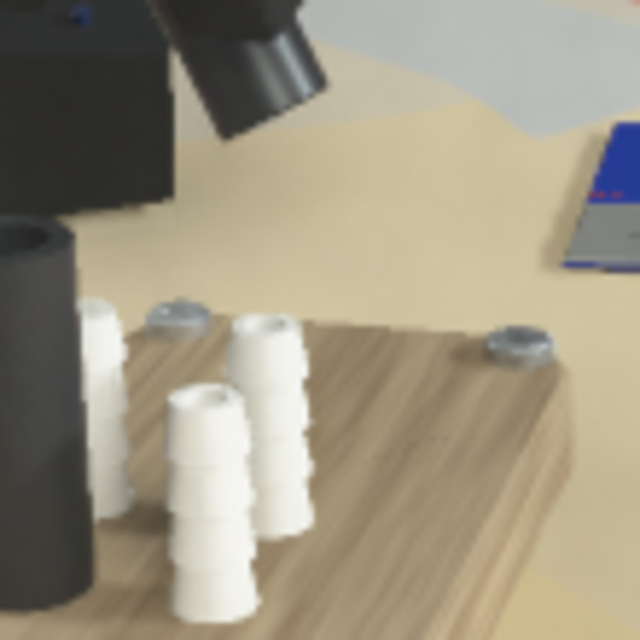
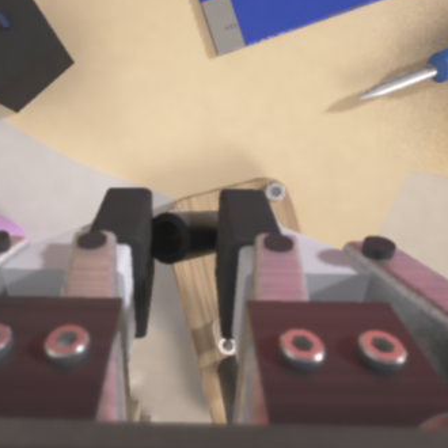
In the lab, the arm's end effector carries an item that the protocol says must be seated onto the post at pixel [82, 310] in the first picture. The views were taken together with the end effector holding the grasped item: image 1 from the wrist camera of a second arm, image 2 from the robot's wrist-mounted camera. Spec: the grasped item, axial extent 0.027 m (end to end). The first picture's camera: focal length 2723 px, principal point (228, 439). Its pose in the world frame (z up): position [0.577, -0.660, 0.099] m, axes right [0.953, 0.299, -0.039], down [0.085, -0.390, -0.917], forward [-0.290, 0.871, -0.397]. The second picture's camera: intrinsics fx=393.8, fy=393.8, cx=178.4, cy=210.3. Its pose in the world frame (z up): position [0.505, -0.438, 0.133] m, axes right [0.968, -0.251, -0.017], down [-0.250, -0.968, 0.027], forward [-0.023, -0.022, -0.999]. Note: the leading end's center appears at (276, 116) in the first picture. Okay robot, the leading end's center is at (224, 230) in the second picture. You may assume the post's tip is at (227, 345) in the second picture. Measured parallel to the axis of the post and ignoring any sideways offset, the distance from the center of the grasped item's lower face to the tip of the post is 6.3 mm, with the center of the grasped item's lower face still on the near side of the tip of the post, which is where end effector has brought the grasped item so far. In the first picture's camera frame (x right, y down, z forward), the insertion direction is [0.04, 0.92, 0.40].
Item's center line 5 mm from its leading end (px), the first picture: (249, 63)
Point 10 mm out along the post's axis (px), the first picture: (74, 185)
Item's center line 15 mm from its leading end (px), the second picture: (195, 234)
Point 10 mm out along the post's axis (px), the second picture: (232, 360)
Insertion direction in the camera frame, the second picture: [0.02, -0.03, 1.00]
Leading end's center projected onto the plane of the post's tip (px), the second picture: (221, 228)
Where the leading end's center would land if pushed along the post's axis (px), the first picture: (279, 187)

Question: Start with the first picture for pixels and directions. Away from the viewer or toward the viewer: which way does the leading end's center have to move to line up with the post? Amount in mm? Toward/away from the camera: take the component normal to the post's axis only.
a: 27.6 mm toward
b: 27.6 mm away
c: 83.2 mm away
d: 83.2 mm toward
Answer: a

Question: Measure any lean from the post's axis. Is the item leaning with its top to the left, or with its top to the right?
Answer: Top to the left

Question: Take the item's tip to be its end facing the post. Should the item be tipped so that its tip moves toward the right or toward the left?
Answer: Its tip should move toward the left.

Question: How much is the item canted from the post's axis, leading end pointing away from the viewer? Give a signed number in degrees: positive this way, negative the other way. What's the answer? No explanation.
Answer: -18
